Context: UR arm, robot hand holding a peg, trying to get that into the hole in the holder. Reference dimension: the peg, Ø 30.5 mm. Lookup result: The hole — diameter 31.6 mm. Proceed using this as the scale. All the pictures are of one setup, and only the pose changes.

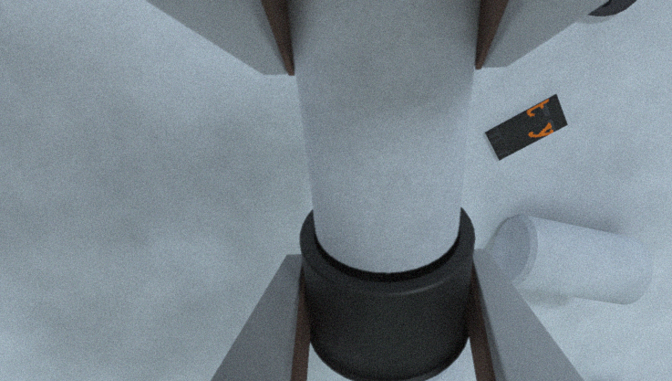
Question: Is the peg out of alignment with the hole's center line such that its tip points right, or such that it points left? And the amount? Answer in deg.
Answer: 0°
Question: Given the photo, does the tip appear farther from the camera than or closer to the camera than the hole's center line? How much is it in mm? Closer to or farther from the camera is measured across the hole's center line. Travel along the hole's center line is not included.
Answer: 0 mm
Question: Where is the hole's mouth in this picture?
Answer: (386, 229)
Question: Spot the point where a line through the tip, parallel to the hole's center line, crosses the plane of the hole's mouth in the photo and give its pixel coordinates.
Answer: (386, 229)
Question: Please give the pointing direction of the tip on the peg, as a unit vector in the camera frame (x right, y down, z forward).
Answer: [0.03, 0.78, 0.63]

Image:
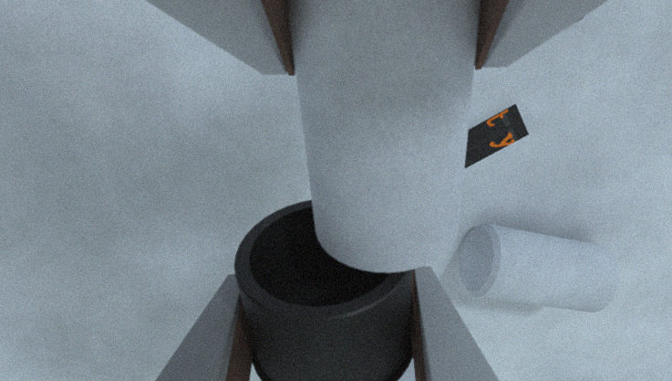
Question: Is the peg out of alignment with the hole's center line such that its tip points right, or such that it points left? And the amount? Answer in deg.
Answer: 0°
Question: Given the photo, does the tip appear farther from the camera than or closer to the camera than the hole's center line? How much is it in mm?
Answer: 3 mm farther
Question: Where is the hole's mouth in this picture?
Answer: (323, 250)
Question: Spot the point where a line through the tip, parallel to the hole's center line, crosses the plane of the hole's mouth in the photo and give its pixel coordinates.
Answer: (387, 236)
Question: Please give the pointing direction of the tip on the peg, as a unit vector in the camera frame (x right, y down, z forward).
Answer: [0.03, 0.78, 0.63]

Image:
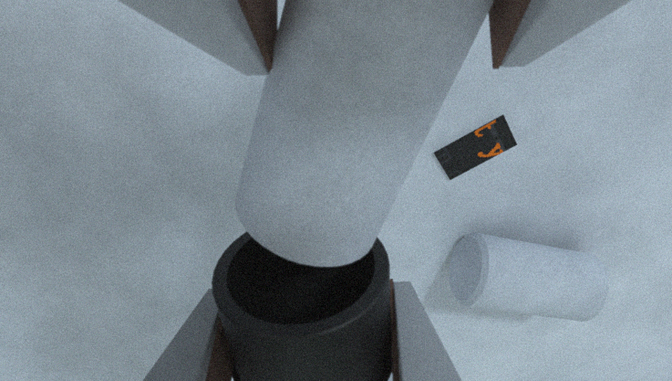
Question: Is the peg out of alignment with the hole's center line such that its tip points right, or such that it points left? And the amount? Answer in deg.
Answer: 21° left
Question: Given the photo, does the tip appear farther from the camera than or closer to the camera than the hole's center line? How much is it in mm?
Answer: 6 mm farther
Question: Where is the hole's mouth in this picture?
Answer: (301, 266)
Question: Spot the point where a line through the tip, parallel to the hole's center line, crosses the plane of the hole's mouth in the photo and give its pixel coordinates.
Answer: (309, 247)
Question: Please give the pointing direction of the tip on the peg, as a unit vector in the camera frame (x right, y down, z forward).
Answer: [-0.35, 0.73, 0.60]

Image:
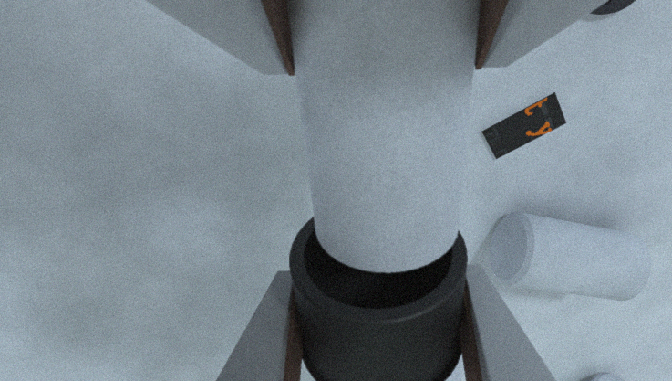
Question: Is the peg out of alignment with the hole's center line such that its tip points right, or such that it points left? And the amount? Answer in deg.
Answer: 0°
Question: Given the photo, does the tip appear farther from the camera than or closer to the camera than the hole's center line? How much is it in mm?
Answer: 4 mm farther
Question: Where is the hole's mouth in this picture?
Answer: (377, 250)
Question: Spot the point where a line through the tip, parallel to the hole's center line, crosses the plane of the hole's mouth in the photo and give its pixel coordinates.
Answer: (387, 235)
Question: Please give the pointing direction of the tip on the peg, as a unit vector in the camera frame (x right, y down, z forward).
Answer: [0.03, 0.78, 0.63]

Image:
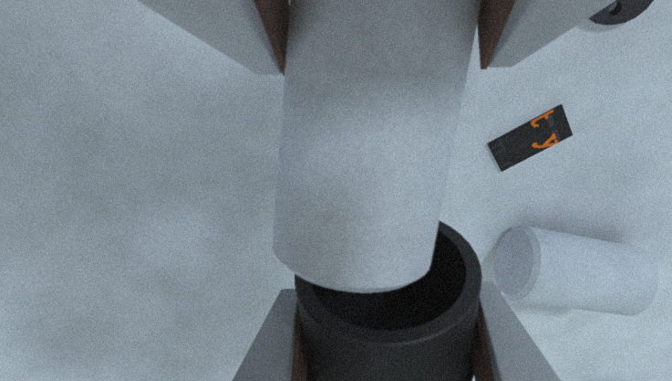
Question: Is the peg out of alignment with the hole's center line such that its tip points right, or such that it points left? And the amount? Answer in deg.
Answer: 10° left
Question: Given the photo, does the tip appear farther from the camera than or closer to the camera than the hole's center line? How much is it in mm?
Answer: 2 mm closer
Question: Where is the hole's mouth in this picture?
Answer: (387, 267)
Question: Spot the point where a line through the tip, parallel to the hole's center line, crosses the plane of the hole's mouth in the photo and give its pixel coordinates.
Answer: (352, 276)
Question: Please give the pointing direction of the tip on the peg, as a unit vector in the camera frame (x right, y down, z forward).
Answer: [-0.14, 0.93, 0.35]
